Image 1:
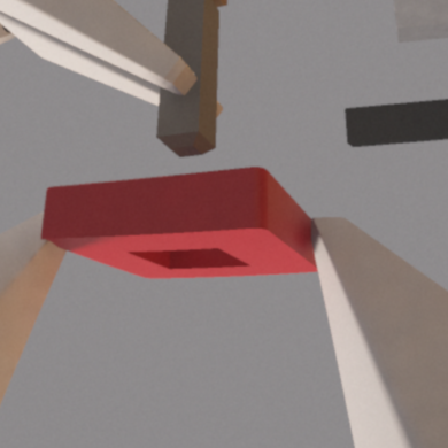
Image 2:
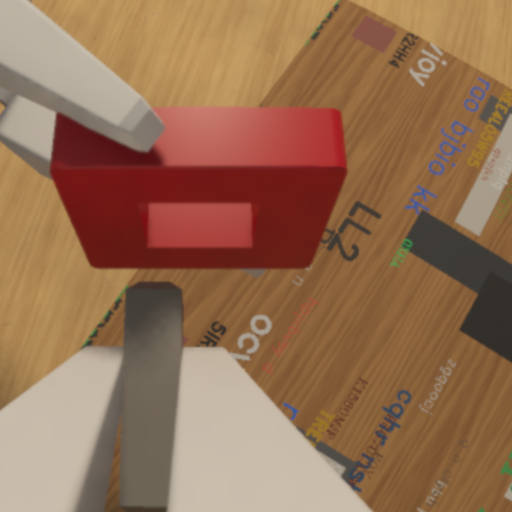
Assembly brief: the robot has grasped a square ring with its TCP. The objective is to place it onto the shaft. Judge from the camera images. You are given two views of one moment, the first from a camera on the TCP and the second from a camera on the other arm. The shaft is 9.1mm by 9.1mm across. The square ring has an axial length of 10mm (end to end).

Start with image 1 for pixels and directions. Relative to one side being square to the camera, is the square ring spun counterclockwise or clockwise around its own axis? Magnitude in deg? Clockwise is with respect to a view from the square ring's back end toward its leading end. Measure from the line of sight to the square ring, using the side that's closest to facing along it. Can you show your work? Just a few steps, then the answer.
Across its leading end, its midline runs from (102, 217) to (297, 202)
Square to the camera, that would run from (87, 205) to (298, 214)
So it's rolled about 25° counterclockwise
Final answer: counterclockwise, 25°
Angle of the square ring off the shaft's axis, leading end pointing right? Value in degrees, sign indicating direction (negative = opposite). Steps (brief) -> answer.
Leading end at (193, 211)
10 mm back along its center line: (191, 258)
If it were straight, that would be at (191, 258)
The difference has a component of 0.3 px left
At about 4.98 px/mm, that's 0.3 / 4.98 = 0.1 mm
Its back end leans asin(0.1 / 10) = 1° that way, so its leading end points right
Final answer: 1
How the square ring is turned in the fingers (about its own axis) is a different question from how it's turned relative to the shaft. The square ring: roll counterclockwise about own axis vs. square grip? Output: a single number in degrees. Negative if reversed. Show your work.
Across its leading end, its midline runs from (102, 217) to (297, 202)
Square in the fingers, that would run from (88, 207) to (299, 212)
So it's rolled about 20° counterclockwise
Final answer: 20
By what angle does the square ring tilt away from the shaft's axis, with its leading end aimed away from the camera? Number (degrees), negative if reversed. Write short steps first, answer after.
If it were straight, the square ring would be seen about 74° from end-on
It's seen about 75° from end-on
Its back end leans 75 - 74 = 1° away from the camera, so its leading end points toward the camera
Final answer: -1
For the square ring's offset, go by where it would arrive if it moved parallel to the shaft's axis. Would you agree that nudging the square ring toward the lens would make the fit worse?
No
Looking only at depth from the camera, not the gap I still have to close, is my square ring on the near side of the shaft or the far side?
It's on the far side.
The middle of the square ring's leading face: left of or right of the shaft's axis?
right
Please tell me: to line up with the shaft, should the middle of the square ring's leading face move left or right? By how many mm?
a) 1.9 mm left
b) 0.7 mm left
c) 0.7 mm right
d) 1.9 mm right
a
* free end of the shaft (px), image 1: (186, 151)
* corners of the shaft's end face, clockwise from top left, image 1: (169, 148), (192, 145), (202, 154), (180, 157)
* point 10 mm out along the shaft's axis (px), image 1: (184, 199)
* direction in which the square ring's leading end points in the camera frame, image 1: [0.01, -0.91, 0.42]
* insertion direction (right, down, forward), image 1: [0.00, -0.90, 0.43]
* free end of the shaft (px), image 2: (155, 286)
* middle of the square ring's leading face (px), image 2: (199, 227)
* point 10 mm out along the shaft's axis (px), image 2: (157, 231)
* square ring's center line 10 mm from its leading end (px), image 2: (199, 174)
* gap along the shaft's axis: 10.2 mm
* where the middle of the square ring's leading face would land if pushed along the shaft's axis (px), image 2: (199, 284)
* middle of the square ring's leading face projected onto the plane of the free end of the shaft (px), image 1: (194, 164)
